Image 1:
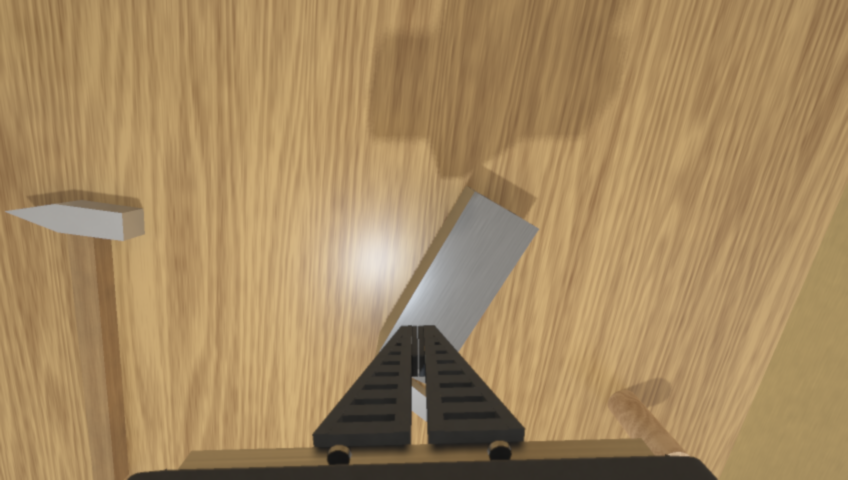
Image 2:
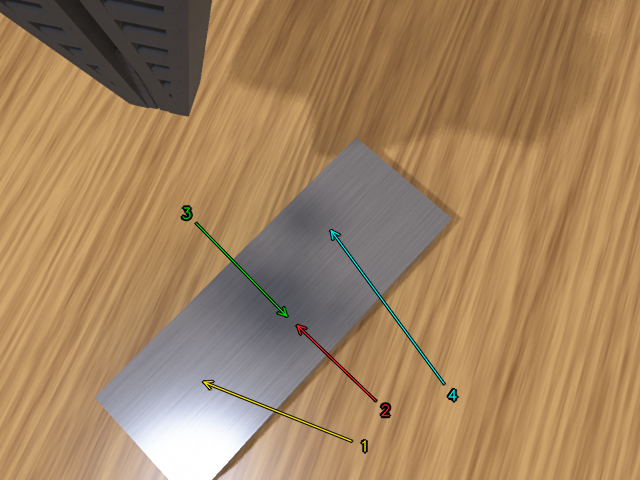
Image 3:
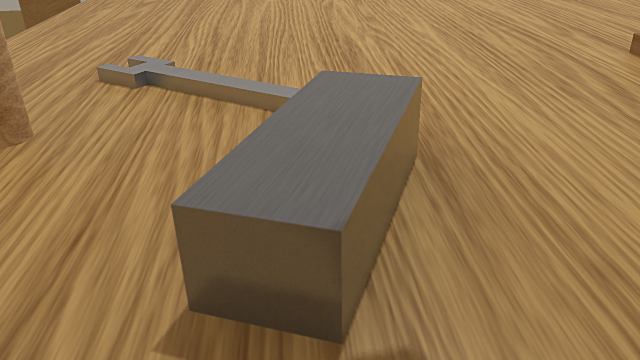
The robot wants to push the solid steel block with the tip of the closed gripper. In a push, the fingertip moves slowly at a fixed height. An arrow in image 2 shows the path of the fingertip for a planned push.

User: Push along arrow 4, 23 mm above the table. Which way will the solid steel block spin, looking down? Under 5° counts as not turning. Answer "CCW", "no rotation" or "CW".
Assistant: CCW

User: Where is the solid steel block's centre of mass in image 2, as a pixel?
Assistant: [283, 311]
